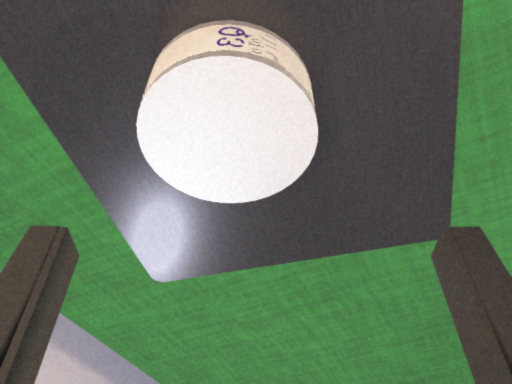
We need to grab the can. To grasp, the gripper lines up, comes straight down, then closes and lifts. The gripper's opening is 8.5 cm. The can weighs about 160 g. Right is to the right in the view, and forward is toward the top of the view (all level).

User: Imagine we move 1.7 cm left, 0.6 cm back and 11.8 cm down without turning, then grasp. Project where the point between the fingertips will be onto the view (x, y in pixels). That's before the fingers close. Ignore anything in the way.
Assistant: (215, 40)

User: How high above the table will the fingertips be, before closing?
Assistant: 2.2 cm

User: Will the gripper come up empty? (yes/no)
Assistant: yes

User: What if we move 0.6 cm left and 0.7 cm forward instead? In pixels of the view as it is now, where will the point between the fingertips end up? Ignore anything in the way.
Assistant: (228, 219)

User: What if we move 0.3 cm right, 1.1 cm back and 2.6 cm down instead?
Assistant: (266, 195)
